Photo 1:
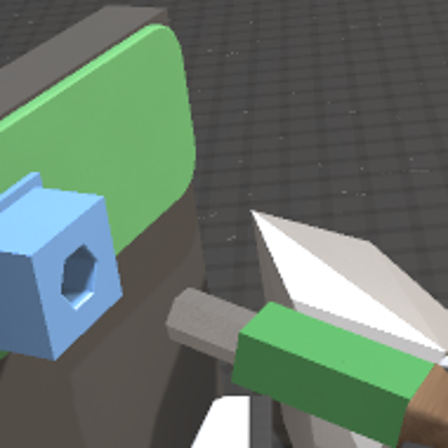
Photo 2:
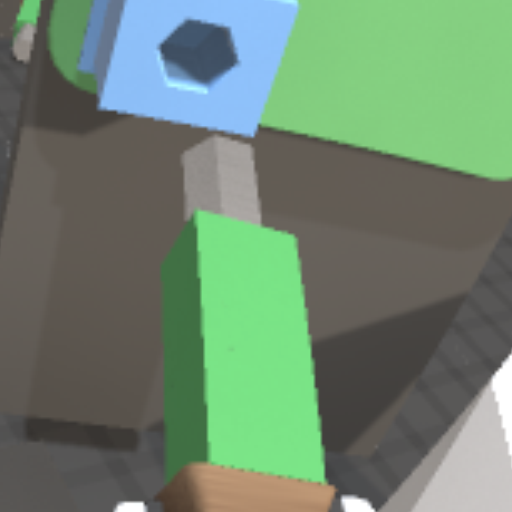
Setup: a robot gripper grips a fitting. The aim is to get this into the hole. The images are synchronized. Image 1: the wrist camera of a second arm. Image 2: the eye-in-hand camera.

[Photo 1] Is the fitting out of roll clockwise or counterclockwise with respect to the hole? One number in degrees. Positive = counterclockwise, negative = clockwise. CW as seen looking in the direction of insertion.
-6
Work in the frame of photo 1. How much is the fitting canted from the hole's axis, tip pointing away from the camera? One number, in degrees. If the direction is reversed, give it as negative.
-7
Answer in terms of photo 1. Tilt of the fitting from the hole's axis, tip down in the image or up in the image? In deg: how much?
up, 11°
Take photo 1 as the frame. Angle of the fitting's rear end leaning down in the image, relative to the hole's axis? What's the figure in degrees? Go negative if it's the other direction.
+11
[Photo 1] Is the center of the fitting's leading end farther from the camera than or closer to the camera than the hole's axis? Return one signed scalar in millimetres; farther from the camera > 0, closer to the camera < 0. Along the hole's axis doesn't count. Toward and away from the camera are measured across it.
+4
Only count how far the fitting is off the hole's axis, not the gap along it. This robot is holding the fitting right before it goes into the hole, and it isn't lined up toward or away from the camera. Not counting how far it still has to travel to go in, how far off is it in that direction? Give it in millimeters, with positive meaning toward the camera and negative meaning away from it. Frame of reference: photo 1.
-4 mm
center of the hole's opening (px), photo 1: (79, 276)
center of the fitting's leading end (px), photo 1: (178, 312)
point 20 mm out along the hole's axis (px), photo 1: (180, 293)
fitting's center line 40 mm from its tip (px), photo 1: (400, 399)
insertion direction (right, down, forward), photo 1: [-0.90, -0.12, 0.43]
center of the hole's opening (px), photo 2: (197, 56)
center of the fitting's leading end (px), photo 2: (218, 162)
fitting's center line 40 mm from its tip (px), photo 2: (243, 469)
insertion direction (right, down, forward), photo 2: [-0.01, -0.70, 0.71]
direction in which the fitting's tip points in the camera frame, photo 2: [0.05, -0.84, 0.54]
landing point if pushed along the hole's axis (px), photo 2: (198, 91)
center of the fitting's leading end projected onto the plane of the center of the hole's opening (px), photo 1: (89, 297)
